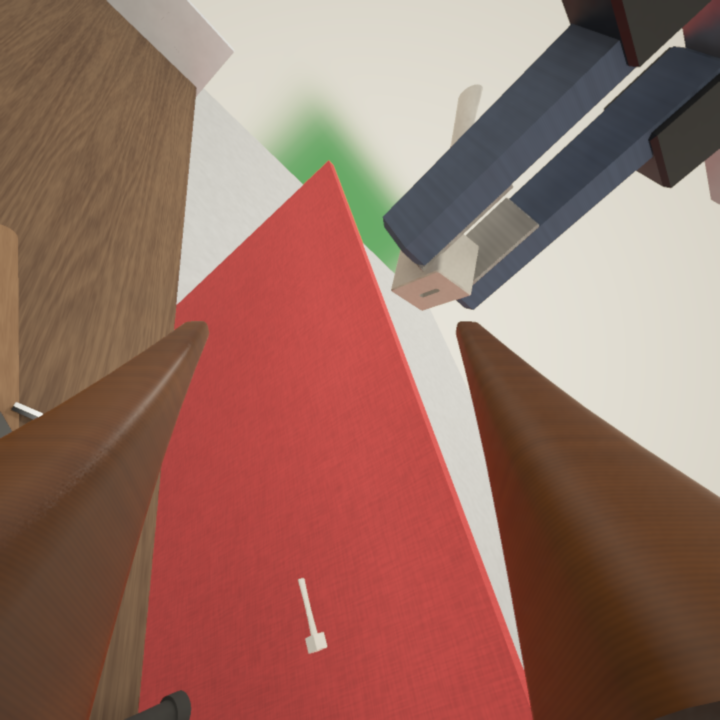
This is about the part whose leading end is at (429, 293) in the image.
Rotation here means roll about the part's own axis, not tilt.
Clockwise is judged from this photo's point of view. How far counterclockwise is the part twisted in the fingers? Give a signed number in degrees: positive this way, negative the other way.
13
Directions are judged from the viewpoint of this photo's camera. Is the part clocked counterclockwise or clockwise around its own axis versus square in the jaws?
Counterclockwise
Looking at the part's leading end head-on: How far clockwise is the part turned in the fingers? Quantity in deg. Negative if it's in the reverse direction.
-13
